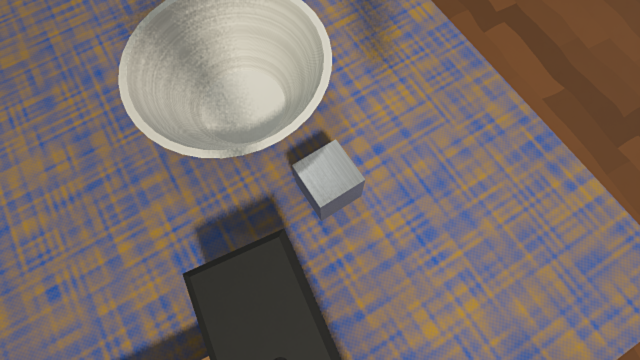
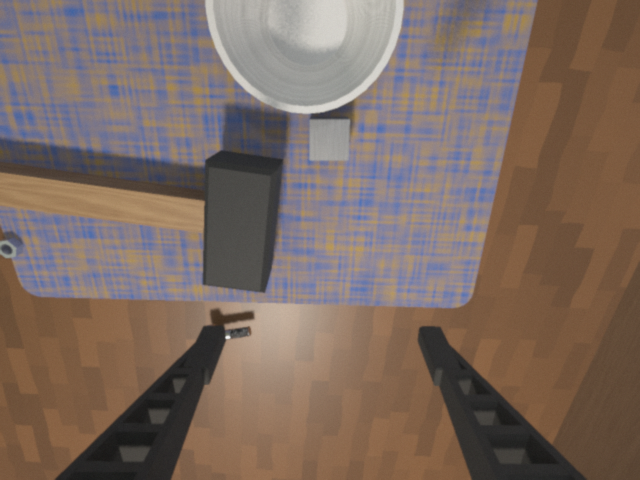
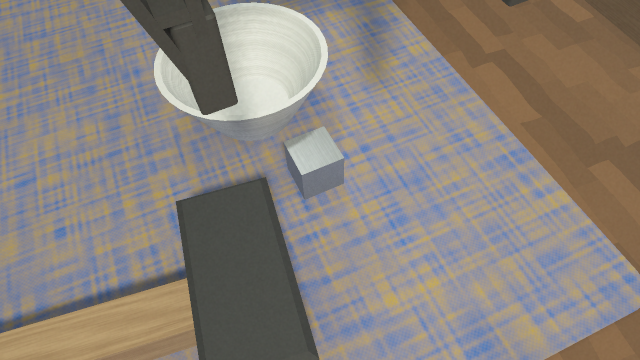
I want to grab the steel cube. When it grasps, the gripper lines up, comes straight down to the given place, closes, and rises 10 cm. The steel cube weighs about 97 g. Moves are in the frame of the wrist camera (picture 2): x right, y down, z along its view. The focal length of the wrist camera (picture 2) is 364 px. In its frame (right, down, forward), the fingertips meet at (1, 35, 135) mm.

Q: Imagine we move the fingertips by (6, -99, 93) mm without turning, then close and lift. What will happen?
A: It's held firmly, and lifts cleanly.

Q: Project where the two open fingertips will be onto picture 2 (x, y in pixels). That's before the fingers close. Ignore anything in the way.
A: (273, 136) and (387, 136)

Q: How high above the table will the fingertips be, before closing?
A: 6 mm
